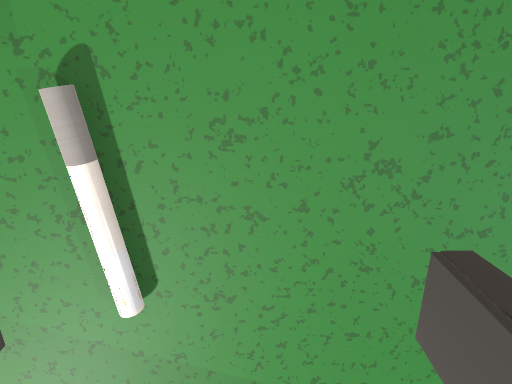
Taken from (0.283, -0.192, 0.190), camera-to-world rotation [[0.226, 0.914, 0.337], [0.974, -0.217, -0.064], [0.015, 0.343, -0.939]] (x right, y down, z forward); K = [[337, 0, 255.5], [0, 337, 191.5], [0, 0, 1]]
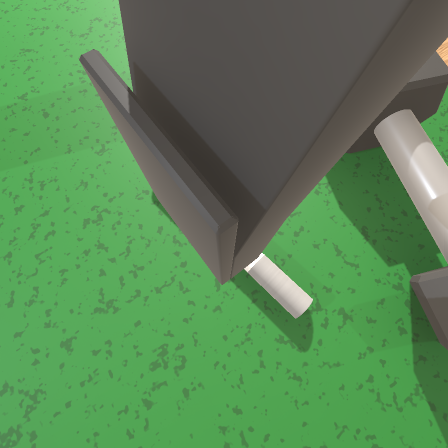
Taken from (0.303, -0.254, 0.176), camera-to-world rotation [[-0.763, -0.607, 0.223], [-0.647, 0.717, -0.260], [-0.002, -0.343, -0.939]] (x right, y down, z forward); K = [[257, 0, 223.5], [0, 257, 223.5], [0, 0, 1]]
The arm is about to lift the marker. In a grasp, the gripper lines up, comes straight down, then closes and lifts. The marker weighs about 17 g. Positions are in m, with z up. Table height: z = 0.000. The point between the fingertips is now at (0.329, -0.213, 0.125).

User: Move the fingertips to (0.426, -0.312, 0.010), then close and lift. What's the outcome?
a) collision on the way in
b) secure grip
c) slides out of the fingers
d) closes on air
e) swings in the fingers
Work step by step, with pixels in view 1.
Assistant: Open fingertips: (50, 336) and (198, 334)
Their height above the table: 0.010 m
Way in: clear.
Between the pads: nothing. They close 0.007 m to the side of it.
Answer: d
